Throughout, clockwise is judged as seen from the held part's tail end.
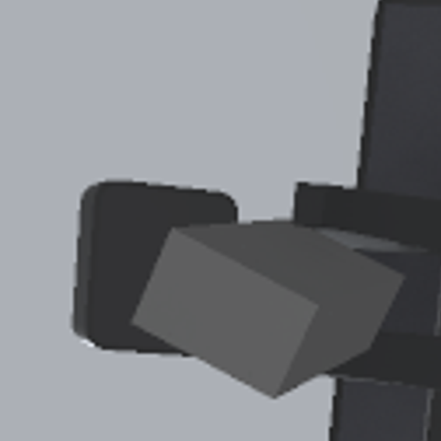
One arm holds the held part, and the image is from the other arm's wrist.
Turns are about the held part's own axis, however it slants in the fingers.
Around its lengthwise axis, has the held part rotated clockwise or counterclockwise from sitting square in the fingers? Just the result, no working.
Counterclockwise

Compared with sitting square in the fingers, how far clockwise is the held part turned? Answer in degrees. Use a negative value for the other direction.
-21
